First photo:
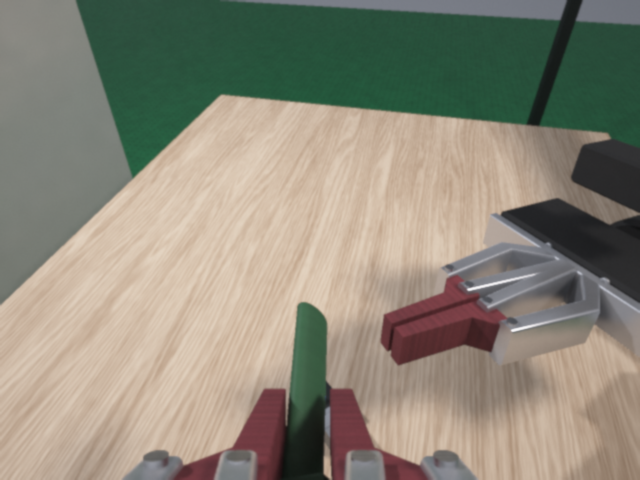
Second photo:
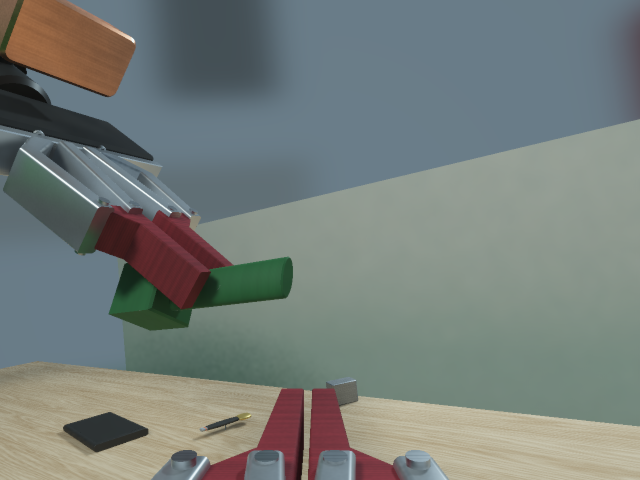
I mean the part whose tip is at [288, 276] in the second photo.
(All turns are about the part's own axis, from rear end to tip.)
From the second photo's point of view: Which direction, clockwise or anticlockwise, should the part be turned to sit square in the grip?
anticlockwise
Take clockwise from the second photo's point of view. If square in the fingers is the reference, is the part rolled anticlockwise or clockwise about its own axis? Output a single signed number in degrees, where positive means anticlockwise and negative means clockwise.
-27
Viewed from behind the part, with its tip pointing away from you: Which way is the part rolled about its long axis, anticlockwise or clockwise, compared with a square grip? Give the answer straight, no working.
anticlockwise
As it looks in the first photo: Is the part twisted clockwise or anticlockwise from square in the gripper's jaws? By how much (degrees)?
anticlockwise, 27 deg
